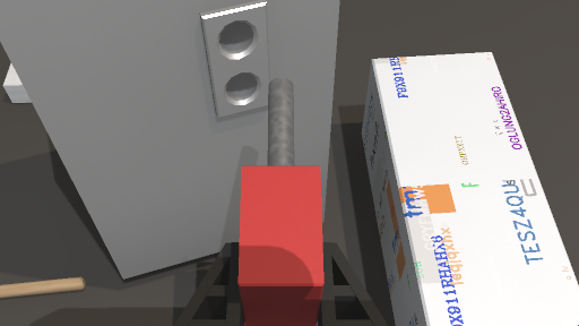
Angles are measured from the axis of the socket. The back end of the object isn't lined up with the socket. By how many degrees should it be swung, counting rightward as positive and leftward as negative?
+20°
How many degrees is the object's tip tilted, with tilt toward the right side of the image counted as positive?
20°
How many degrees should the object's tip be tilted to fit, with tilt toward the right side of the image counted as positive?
-20°
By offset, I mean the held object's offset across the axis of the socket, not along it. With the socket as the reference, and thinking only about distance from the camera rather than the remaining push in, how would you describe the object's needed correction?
Closer to the camera
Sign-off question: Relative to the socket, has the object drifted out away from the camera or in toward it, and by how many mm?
Out away from the camera, 3 mm
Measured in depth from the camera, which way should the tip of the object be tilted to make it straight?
Away from the camera
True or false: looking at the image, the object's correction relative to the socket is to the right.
False
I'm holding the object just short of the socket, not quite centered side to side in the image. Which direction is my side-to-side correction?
Leftward.
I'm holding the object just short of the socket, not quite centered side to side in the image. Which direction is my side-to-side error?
Rightward.
